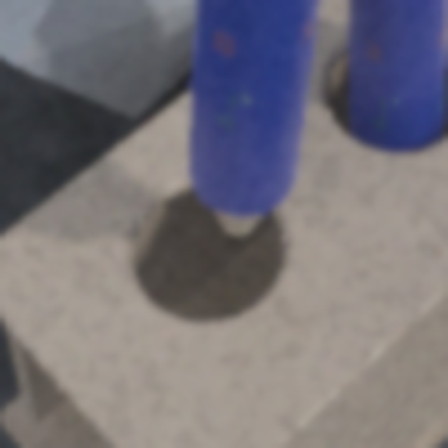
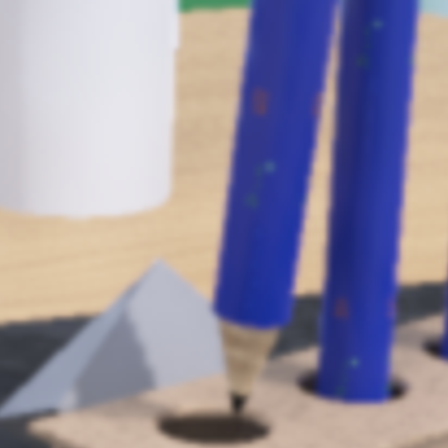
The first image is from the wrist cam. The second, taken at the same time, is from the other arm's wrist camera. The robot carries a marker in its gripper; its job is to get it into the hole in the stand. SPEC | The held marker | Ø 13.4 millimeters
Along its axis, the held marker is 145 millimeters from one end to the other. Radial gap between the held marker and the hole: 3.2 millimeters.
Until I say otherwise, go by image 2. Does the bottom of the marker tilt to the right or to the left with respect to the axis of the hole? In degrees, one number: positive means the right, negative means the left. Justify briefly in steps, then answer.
Bottom at (236, 414)
50 mm back along its center line: (277, 125)
If it were straight, that would be at (249, 116)
The difference has a component of 28.3 px to the right
At about 6.26 px/mm, that's 28.3 / 6.26 = 4.5 mm
Its back end leans asin(4.5 / 50) = 5° that way, so its bottom points to the left
Answer: -5
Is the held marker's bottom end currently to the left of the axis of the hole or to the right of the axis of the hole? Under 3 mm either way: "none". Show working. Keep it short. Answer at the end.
Bottom at (236, 414), hole at (213, 423)
Gap along the axis ≈ 1.8 mm
Pushed straight in, it lands at (235, 424)
Its miss has a component of 22.2 px to the right
Scale that way ≈ 5.77 px/mm
Offset = 22.2 / 5.77 = 3.8 mm
Answer: Right
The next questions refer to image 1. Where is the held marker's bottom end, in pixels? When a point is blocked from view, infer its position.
(236, 236)
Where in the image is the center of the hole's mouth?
(207, 245)
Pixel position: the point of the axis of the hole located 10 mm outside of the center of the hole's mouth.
(202, 202)
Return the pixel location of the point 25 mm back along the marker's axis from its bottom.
(245, 138)
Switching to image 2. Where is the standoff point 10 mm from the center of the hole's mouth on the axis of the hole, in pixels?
(215, 367)
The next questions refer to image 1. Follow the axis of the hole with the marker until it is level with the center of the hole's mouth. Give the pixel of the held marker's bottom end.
(237, 244)
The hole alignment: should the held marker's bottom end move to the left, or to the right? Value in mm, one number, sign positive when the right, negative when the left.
-3.8
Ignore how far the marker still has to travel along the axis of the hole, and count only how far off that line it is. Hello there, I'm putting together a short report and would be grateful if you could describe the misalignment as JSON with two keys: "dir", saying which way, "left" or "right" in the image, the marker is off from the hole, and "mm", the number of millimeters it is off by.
{"dir": "right", "mm": 3.8}
